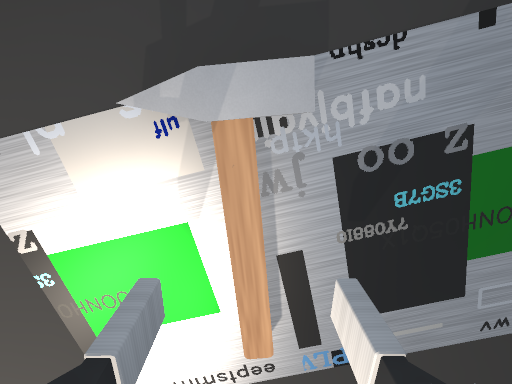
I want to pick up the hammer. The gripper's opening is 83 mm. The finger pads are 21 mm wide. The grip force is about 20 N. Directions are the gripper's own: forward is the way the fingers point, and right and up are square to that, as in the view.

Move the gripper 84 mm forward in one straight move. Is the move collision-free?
No
